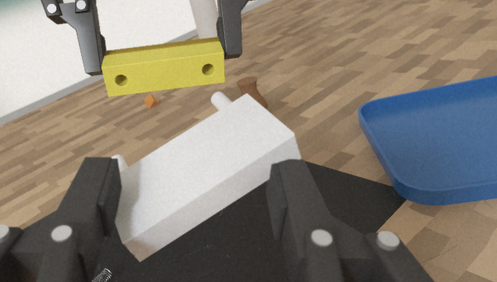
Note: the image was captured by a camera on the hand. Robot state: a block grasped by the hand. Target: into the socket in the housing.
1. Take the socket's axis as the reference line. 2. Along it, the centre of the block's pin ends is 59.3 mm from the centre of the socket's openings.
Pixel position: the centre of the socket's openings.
[164, 75]

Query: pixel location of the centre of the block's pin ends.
[167, 128]

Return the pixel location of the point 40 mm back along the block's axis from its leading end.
[212, 193]

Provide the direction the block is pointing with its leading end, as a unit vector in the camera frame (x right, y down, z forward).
[-0.38, -0.52, 0.77]

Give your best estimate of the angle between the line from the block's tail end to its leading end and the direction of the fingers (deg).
24.2°

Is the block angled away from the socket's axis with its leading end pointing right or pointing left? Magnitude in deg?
Left, 18.2°

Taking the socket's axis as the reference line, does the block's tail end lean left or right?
Right

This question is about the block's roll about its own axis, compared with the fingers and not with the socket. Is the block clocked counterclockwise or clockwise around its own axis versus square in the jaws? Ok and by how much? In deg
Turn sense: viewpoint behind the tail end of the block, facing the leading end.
Counterclockwise, 23.2°

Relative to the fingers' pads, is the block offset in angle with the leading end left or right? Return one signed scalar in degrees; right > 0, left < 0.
-24.2

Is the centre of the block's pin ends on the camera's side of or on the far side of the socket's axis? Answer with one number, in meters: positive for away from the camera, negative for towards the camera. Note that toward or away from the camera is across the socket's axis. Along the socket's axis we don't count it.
-0.0062

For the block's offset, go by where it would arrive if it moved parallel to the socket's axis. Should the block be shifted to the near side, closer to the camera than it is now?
No

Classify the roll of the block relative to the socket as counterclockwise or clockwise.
Counterclockwise

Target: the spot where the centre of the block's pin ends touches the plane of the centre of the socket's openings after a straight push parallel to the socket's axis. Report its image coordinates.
[163, 64]
